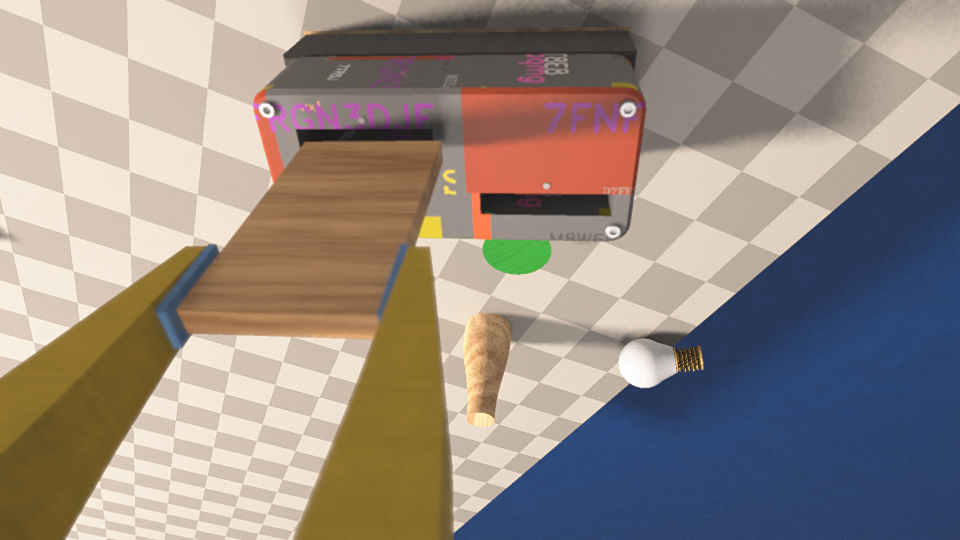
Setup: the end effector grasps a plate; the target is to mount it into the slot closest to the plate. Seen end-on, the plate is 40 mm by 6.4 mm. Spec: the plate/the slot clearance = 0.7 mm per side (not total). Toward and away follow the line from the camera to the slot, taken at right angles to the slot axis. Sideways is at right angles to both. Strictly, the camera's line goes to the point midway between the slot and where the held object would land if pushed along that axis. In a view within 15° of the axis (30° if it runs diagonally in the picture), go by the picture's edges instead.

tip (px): (374, 151)
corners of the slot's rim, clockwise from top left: (295, 128), (432, 129), (434, 153), (301, 153)
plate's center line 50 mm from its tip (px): (319, 251)
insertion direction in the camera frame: [0.08, -0.60, 0.80]
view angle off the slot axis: 29°
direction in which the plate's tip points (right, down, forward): [0.10, -0.61, 0.79]
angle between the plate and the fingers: 2°
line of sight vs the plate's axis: 30°
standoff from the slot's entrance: 7.0 mm
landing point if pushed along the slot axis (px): (379, 141)
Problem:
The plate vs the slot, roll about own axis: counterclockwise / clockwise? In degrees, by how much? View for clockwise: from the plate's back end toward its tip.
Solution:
counterclockwise, 1°
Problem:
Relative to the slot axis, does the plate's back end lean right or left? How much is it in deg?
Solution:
0°
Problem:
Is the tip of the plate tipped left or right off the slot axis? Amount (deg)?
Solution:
0°
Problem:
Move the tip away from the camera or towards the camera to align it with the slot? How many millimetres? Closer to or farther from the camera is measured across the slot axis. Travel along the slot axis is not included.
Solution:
away, 2.5 mm
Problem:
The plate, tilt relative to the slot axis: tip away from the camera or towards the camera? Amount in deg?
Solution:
towards, 1°
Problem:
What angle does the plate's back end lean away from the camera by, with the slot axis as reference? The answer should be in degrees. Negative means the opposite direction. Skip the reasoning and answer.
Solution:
1
